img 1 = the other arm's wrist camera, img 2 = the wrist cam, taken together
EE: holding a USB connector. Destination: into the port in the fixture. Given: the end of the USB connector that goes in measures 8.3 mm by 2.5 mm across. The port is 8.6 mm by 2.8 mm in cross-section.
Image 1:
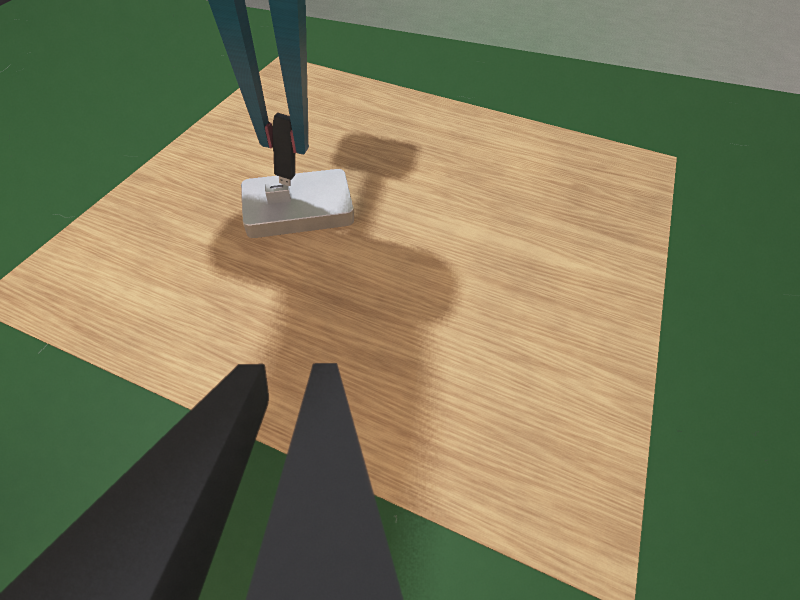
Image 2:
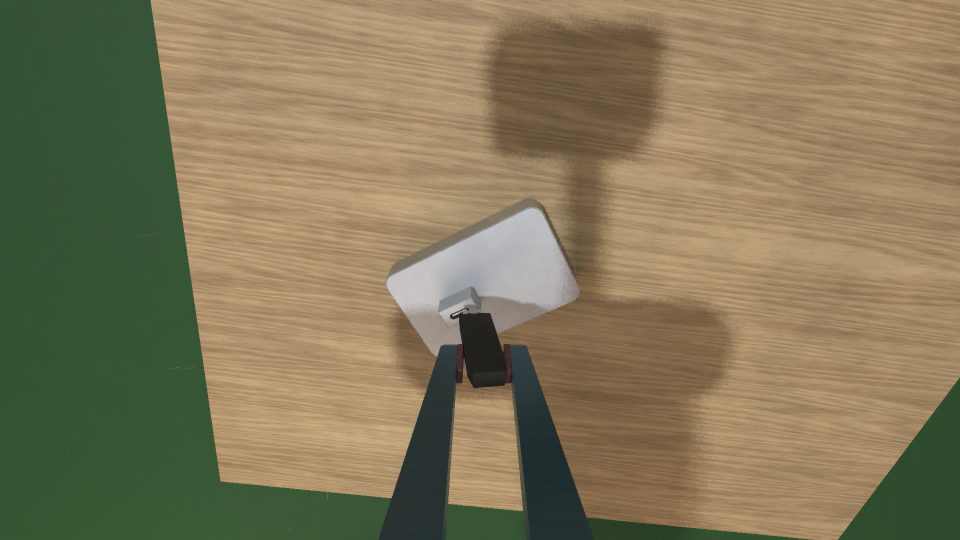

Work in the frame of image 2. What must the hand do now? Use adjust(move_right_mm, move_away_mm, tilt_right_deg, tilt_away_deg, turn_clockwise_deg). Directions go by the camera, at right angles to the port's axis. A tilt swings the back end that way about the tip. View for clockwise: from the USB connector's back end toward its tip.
adjust(-5.4, 2.1, -7, 5, -27)

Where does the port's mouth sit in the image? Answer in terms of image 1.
(276, 186)

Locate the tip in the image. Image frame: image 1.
(285, 183)

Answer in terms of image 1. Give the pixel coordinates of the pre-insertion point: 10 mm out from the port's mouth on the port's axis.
(273, 174)

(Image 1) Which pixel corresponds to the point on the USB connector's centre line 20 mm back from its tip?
(284, 157)

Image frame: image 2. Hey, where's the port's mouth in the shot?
(459, 313)

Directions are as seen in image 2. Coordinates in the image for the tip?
(472, 312)

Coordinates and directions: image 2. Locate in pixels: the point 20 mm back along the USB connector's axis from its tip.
(478, 336)

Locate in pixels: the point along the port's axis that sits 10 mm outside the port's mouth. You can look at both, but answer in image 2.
(458, 326)

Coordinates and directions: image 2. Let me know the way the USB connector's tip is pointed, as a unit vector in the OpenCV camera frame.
[-0.12, -0.35, 0.93]

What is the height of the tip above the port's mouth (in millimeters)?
2 mm

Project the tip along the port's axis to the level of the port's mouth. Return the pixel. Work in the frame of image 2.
(473, 309)

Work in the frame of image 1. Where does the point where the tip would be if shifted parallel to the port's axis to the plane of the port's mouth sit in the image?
(285, 186)
